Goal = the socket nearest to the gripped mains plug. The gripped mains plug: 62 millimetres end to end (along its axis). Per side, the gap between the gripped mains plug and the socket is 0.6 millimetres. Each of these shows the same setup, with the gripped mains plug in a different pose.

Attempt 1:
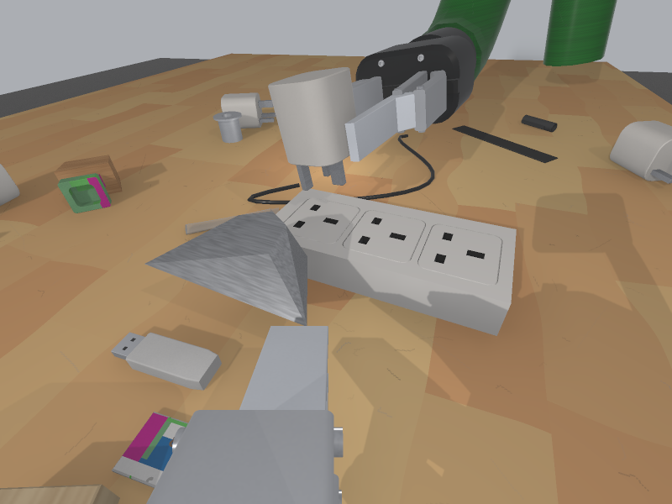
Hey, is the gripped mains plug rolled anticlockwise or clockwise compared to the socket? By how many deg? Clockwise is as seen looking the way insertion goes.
Clockwise, 11°

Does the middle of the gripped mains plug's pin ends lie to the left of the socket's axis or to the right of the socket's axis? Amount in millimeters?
Right, 7.5 mm
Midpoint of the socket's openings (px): (320, 218)

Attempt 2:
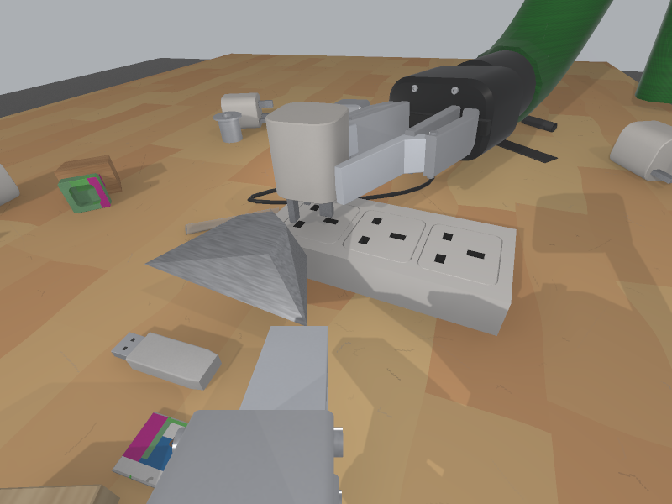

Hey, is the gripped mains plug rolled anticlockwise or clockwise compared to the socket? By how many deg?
Anticlockwise, 6°

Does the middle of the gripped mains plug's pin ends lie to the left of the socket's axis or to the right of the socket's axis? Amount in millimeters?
Left, 2.7 mm
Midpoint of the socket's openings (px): (320, 218)

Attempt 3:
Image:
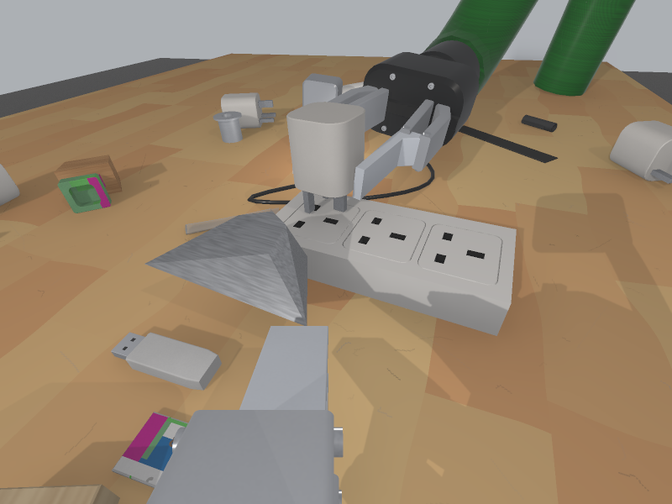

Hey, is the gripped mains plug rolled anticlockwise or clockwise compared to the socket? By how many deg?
Clockwise, 6°

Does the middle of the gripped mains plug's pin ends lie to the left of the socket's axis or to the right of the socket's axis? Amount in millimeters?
Right, 7.2 mm
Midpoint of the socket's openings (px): (320, 218)

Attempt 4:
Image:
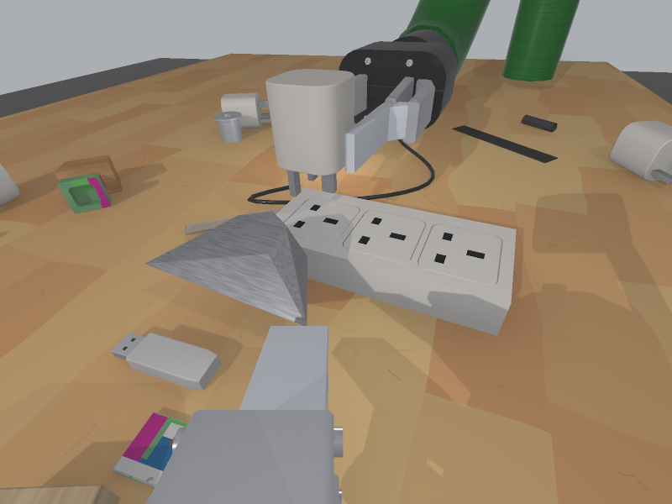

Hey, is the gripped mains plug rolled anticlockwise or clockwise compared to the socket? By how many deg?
0°

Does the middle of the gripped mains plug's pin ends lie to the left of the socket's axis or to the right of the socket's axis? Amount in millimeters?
0.0 mm
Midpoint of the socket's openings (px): (320, 218)

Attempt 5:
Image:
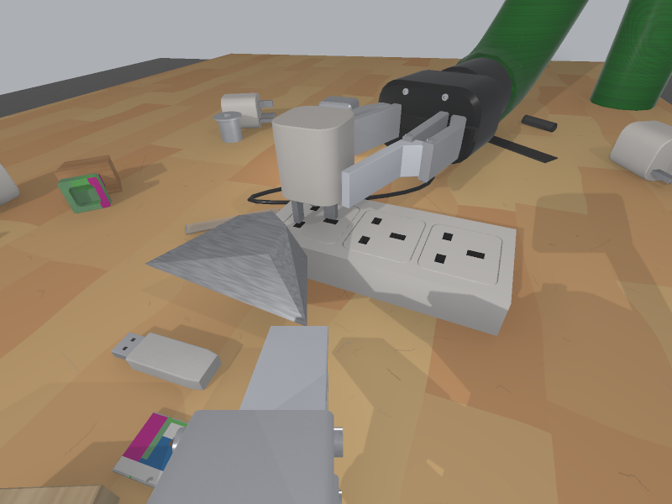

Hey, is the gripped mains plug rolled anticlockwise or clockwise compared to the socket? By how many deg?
0°

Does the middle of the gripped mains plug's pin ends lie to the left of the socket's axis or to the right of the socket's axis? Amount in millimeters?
Right, 0.2 mm
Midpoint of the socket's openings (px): (320, 218)

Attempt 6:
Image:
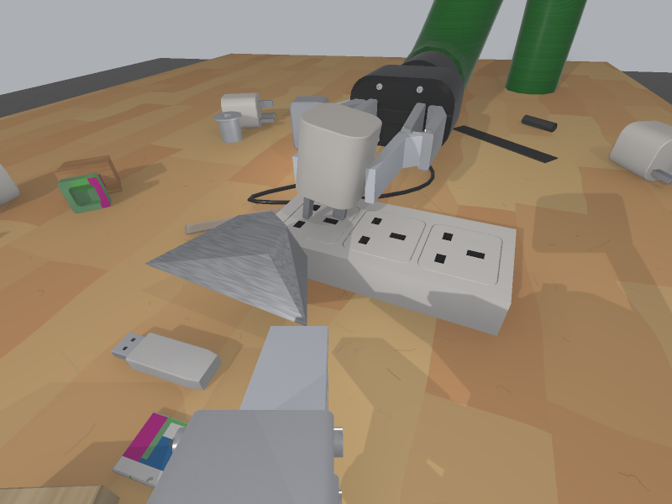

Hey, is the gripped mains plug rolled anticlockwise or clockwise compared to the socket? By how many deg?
0°

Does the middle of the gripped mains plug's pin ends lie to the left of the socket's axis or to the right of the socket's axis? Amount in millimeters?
Right, 5.3 mm
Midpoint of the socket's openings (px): (320, 218)

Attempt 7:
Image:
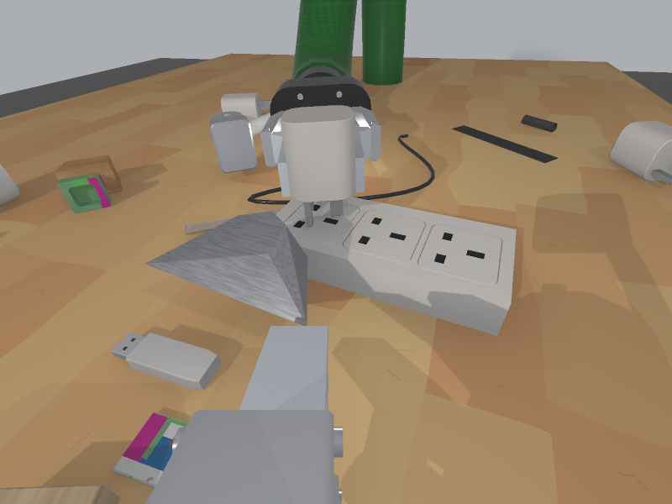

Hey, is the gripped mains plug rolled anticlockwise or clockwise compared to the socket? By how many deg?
Anticlockwise, 27°

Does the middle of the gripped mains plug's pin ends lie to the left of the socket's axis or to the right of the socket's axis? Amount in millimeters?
Right, 3.2 mm
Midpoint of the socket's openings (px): (320, 218)

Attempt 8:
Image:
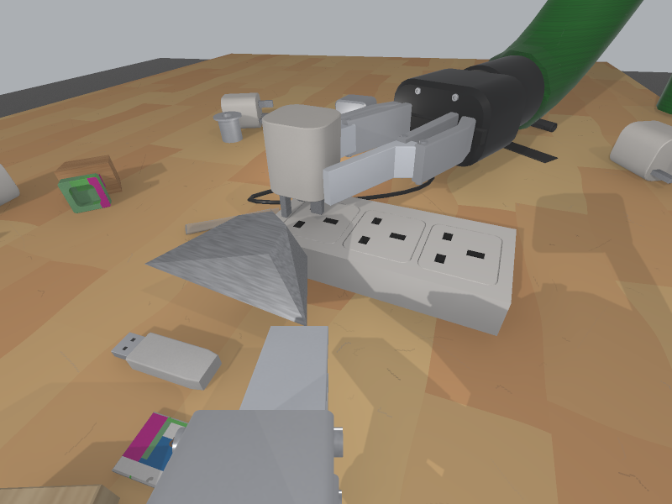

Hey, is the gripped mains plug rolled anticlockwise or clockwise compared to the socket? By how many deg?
Anticlockwise, 2°

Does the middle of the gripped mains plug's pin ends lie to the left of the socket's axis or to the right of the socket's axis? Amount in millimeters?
Left, 8.1 mm
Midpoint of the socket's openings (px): (320, 218)
